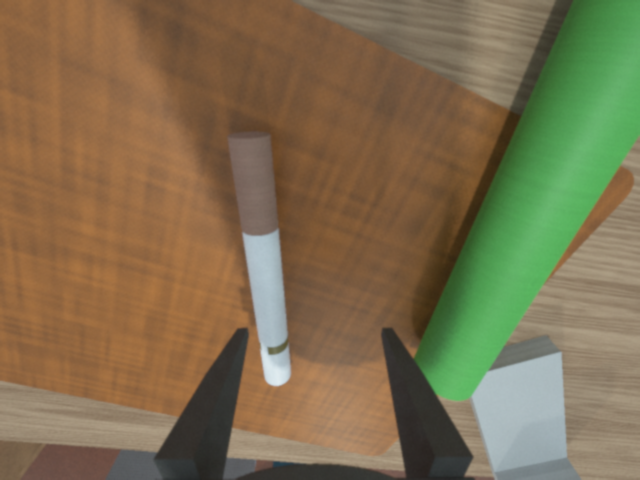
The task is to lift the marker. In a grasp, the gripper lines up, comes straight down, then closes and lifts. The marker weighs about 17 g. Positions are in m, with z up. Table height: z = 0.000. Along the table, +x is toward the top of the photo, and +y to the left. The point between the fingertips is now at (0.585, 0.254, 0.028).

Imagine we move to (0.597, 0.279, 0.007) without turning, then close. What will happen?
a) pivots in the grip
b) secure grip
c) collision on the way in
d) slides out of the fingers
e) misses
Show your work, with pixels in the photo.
Open fingertips: (203, 282) and (326, 283)
Their height above the table: 0.007 m
Way in: clear.
The fingers overlap it by 0.009 m from their tips.
Width at the pads: 0.015 m
Once gripped, the pads press on it head-on.
Weight: about 17 g
Center of mass: (266, 280), 0.002 m horizontally from the middle of where it's gripped
The pads can hold that.
Answer: b

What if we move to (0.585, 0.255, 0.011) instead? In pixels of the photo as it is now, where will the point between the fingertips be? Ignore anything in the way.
(313, 307)

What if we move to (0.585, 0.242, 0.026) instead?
(341, 328)

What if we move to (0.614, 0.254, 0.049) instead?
(314, 315)

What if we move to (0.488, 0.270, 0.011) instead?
(292, 416)

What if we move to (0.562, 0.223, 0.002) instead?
(369, 325)
